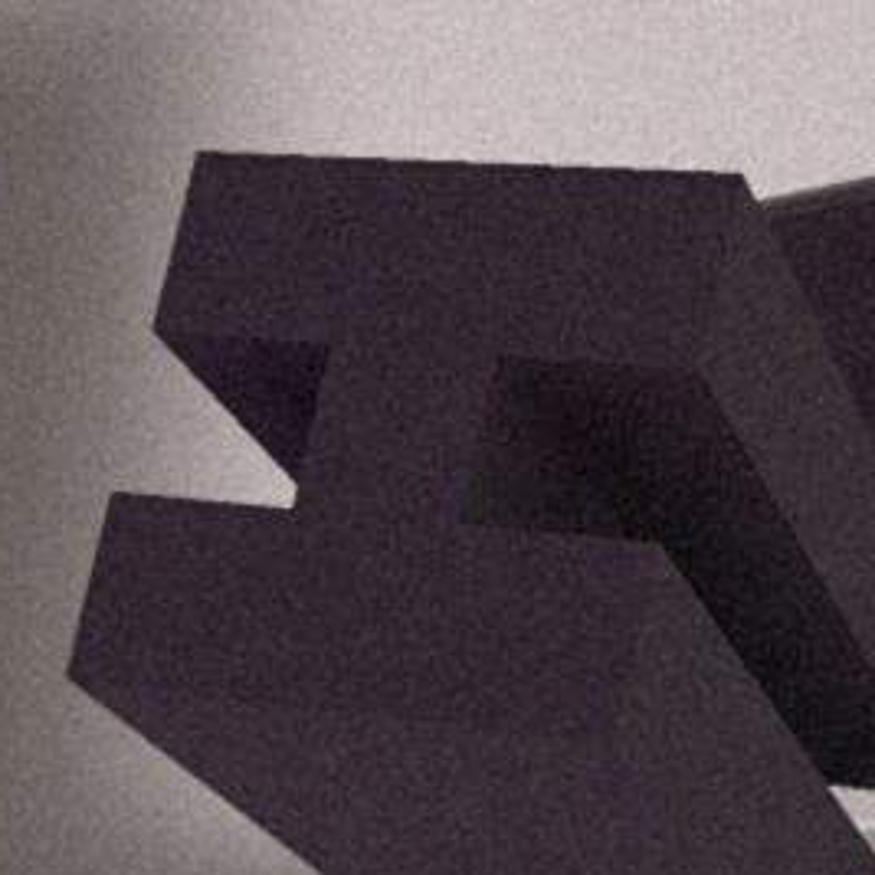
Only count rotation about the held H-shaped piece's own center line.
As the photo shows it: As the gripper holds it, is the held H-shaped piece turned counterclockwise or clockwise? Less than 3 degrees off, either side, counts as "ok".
Clockwise

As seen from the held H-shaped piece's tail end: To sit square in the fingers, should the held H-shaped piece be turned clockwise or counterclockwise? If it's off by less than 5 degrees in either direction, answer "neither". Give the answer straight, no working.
Clockwise
